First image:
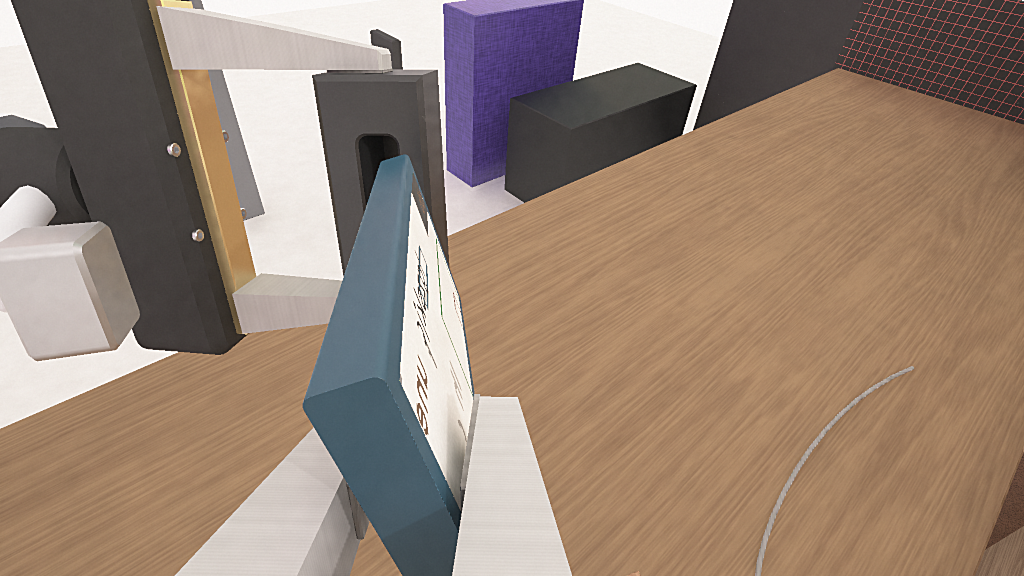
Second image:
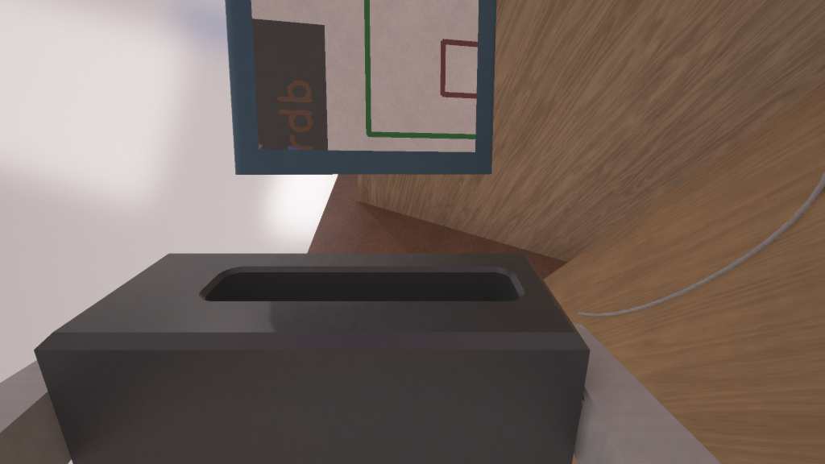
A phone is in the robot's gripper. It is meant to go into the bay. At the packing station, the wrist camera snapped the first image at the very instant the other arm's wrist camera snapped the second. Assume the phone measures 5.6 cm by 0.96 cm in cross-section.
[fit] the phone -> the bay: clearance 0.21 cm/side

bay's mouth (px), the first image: [385, 219]
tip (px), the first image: [423, 237]
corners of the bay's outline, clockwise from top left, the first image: [356, 136], [395, 136], [410, 291], [376, 291]
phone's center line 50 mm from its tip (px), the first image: [423, 304]
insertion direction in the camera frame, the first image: [0.02, -0.43, 0.90]
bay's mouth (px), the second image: [364, 282]
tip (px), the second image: [370, 174]
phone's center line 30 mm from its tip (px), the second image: [369, 33]
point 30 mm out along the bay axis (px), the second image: [358, 129]
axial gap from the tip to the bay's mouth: 18 mm
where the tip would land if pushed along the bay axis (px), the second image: [373, 249]
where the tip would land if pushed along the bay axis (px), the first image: [432, 219]
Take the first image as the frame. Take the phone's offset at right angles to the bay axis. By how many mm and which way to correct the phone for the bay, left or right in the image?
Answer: 18 mm left
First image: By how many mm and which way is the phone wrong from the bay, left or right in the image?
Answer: 18 mm right
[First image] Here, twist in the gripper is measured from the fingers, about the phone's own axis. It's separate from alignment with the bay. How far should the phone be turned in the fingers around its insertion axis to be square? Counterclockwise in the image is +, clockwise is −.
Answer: -15.1°
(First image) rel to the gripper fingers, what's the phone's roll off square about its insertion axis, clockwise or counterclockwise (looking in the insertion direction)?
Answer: counterclockwise
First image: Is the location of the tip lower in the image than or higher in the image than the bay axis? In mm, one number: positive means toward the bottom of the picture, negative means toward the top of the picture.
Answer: 0
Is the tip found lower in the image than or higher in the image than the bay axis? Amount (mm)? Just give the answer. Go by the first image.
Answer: 0 mm
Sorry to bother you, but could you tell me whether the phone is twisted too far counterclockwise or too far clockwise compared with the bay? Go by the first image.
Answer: Counterclockwise
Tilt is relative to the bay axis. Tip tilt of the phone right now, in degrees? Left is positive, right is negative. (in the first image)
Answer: +10.5°
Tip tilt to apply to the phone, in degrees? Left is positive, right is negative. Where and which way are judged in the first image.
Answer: -10.5°
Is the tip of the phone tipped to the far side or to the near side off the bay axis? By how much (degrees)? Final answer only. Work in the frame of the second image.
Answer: near side, 10.4°
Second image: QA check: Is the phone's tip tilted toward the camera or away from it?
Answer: The tip is tilted 10.4° toward the camera.
